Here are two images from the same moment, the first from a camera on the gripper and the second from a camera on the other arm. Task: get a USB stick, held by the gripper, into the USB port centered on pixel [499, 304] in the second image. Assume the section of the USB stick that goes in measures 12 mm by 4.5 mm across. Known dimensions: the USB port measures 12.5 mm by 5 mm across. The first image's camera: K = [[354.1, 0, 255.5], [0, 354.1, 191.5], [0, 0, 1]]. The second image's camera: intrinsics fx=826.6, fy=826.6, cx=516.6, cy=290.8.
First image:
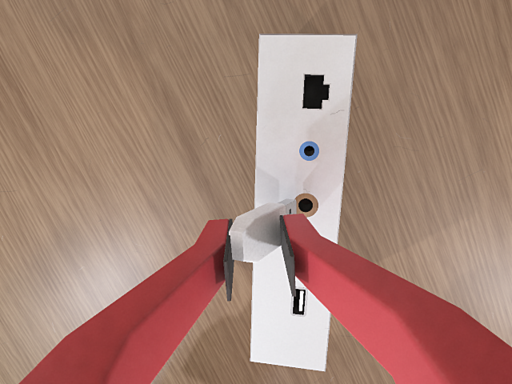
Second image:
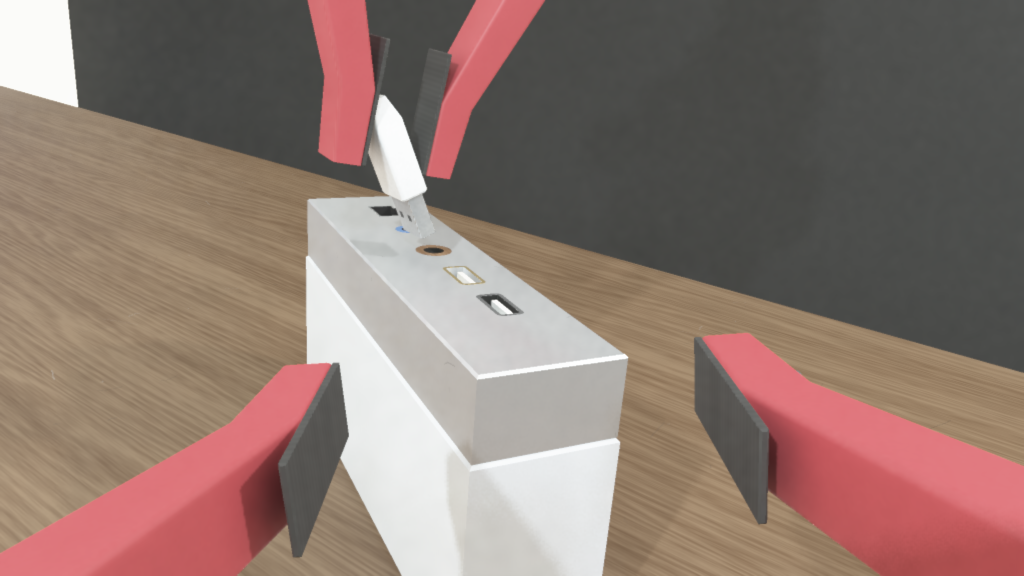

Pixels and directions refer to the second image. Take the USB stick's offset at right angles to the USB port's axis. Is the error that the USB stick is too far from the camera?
Yes
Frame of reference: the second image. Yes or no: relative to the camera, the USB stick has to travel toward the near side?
Yes
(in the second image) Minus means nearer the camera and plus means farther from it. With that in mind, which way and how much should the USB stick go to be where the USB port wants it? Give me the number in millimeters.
-36.4 mm
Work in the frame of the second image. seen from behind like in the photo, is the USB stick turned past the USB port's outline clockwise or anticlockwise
anticlockwise
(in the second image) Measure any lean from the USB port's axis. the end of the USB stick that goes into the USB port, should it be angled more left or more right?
left
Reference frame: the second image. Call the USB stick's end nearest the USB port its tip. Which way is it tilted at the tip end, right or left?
right
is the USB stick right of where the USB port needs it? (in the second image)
no
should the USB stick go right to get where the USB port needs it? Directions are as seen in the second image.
yes
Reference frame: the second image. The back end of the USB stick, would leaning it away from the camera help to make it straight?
Yes
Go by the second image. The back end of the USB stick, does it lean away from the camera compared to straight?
No
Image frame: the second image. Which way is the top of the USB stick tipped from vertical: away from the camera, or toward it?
toward
